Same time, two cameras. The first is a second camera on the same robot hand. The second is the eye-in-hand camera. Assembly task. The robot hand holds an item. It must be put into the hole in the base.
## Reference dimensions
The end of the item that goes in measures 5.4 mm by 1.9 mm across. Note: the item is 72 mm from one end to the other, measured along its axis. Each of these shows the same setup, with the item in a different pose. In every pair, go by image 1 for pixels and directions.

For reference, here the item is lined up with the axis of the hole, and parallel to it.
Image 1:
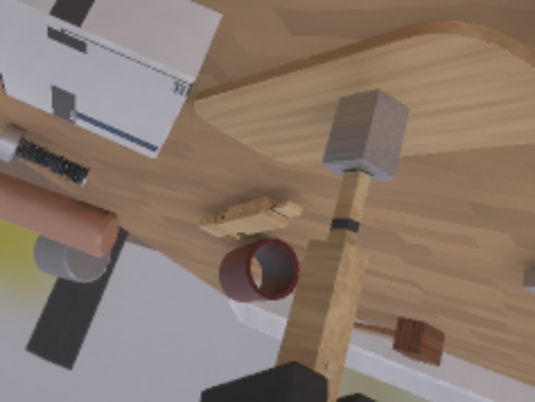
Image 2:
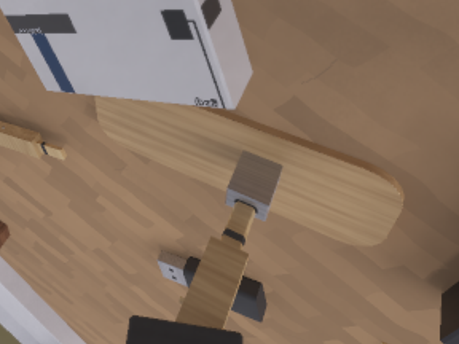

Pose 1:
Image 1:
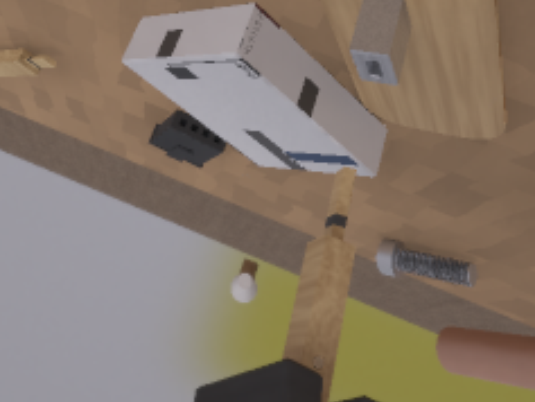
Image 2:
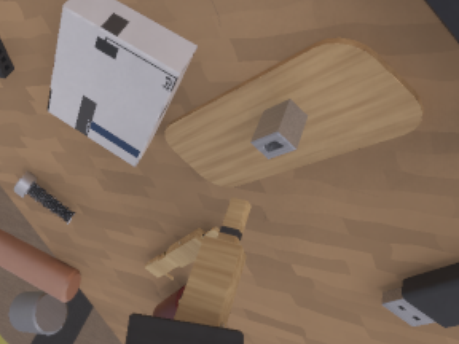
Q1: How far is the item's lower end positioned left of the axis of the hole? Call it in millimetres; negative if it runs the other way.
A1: 0
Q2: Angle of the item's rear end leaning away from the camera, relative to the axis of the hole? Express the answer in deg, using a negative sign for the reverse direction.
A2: -1
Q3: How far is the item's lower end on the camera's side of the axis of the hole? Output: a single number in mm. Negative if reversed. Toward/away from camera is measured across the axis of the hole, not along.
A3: -3
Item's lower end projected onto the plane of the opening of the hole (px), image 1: [370, 76]

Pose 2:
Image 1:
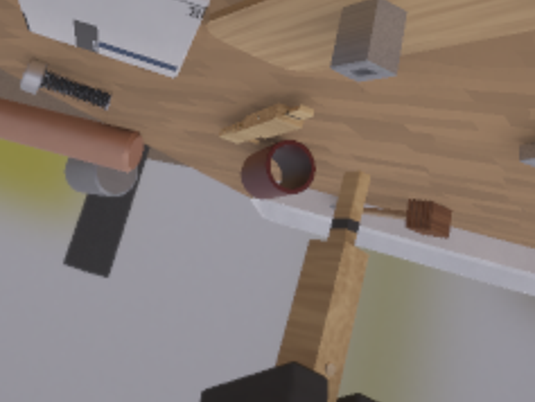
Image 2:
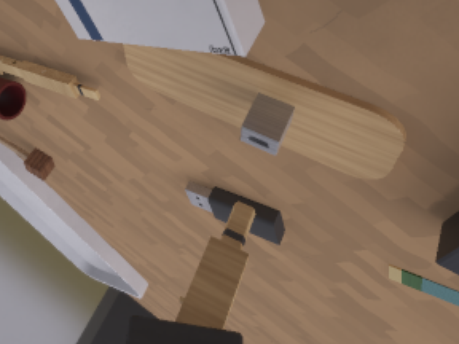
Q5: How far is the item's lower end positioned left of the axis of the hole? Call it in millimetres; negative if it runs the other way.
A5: -2
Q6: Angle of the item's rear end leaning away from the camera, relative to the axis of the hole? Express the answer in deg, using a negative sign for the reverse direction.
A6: -7
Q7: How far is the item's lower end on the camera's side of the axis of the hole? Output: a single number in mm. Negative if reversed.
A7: 3
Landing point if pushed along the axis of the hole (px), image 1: [375, 69]

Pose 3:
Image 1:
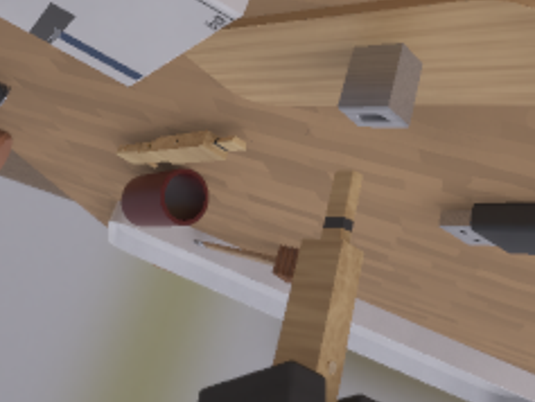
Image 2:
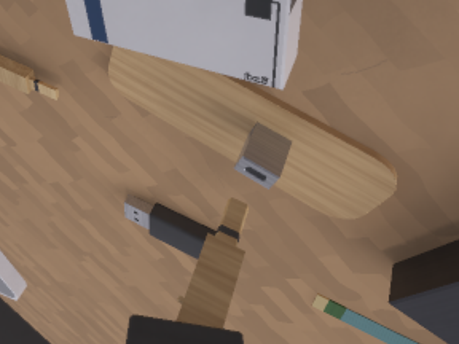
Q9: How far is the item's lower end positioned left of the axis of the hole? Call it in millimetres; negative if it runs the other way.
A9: 2
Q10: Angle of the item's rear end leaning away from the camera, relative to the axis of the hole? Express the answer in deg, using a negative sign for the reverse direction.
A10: -2
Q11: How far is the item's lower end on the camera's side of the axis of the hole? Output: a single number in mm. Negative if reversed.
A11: 0
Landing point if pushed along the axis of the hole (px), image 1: [362, 115]

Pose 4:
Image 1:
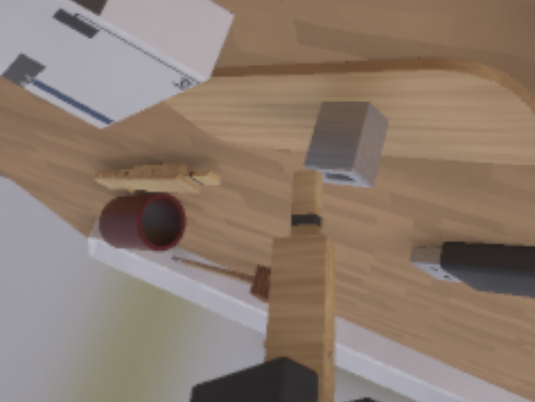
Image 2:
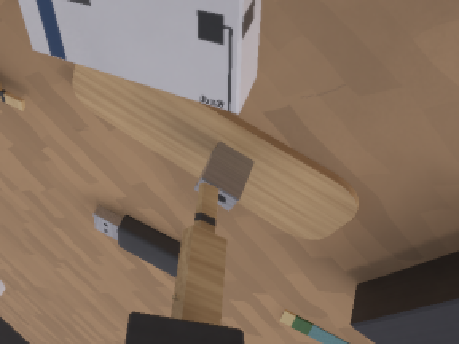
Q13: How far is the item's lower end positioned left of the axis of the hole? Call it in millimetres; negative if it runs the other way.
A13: 5
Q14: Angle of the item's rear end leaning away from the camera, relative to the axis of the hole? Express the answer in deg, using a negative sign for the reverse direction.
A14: -10
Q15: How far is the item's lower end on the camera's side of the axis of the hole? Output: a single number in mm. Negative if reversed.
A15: 2
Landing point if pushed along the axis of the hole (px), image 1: [309, 163]
